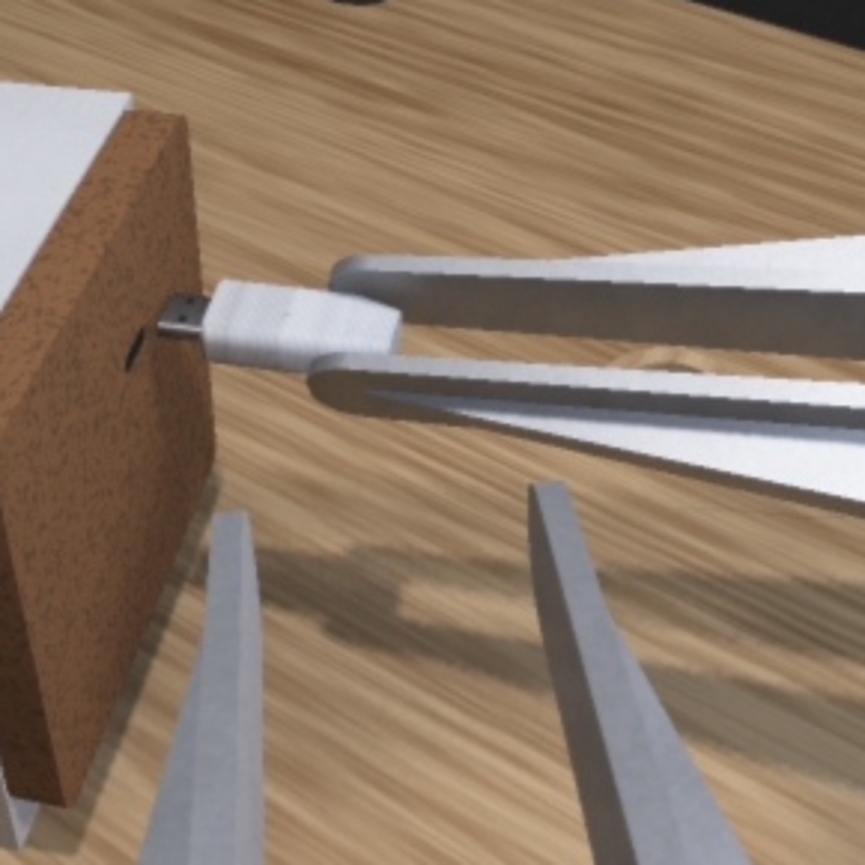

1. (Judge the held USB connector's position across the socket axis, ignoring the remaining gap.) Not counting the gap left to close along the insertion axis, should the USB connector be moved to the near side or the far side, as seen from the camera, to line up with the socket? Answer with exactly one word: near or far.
near
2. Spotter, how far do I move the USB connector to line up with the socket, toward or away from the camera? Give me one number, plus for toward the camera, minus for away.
+6.5 mm
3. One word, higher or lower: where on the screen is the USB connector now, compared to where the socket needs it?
higher
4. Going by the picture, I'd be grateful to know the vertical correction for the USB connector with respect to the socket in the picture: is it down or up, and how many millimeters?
Down, 5.2 mm
